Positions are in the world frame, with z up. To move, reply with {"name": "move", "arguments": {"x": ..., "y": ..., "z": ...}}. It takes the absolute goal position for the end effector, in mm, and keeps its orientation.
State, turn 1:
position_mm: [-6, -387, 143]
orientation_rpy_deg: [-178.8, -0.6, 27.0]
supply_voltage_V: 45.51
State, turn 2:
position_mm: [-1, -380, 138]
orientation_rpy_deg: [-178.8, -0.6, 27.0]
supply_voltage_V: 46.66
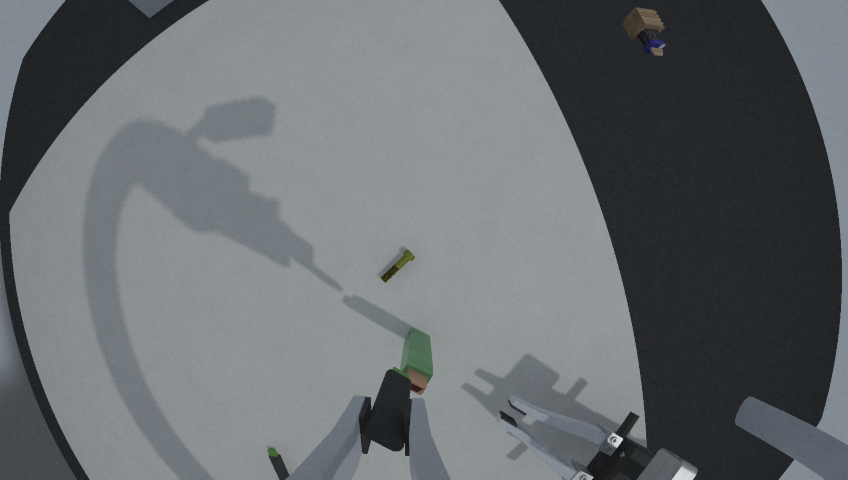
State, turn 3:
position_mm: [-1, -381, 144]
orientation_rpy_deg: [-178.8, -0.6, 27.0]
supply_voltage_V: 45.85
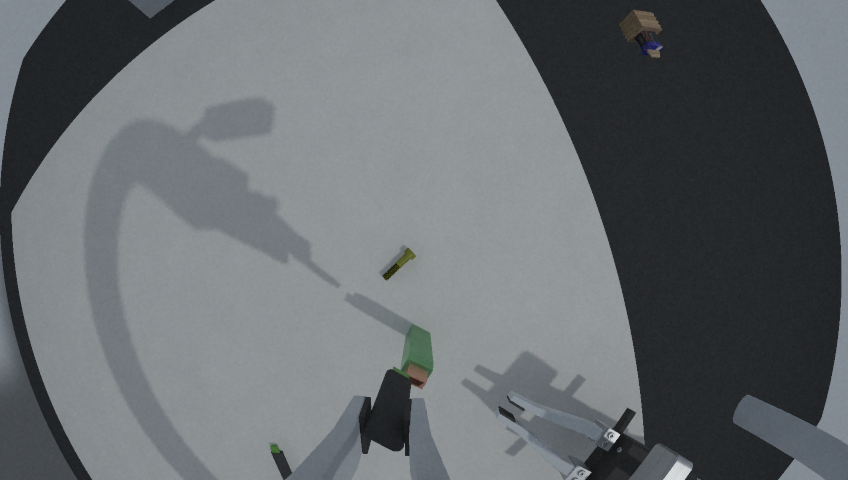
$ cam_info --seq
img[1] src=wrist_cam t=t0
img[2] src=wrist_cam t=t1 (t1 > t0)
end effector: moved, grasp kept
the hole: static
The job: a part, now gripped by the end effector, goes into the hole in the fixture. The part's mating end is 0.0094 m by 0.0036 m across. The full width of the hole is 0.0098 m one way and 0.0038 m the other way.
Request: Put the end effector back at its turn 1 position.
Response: {"name": "move", "arguments": {"x": -6, "y": -387, "z": 143}}
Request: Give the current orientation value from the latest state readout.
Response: [-178.8, -0.6, 27.0]
